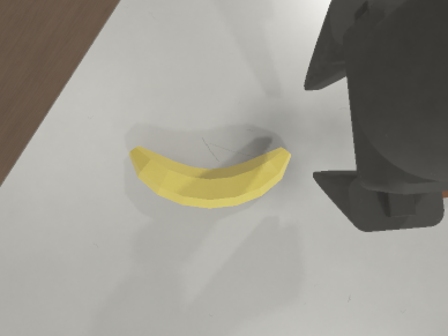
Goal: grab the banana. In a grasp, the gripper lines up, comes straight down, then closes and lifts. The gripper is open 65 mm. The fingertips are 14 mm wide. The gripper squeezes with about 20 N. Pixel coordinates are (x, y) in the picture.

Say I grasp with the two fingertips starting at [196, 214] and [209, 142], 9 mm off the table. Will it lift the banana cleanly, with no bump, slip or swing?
Yes
